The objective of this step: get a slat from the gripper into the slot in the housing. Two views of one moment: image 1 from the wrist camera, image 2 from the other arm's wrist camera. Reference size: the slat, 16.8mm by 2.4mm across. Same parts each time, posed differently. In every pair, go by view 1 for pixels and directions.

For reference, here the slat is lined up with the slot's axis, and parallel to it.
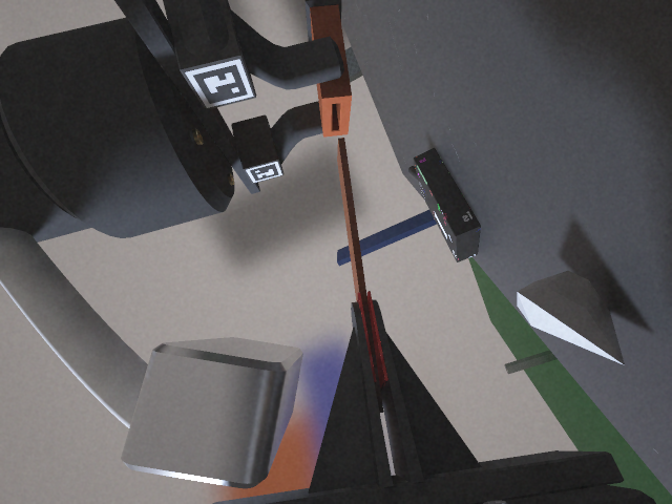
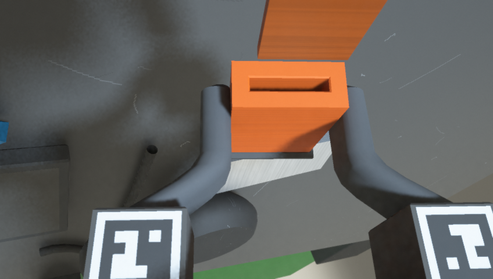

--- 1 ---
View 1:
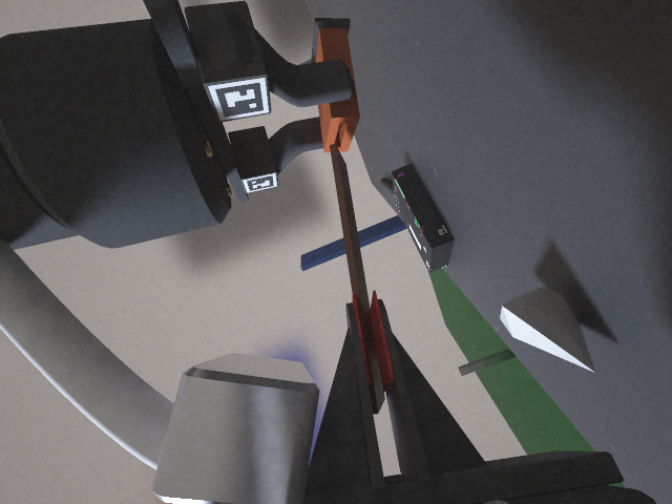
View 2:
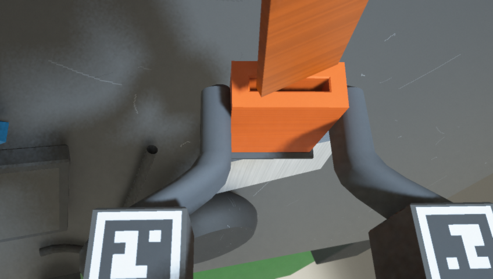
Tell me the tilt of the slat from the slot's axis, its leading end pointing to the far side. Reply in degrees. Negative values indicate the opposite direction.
4
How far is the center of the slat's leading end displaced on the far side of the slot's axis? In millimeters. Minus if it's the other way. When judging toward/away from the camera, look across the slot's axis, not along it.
-0.5
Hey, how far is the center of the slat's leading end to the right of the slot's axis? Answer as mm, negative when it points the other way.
-1.9
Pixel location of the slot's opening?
[340, 136]
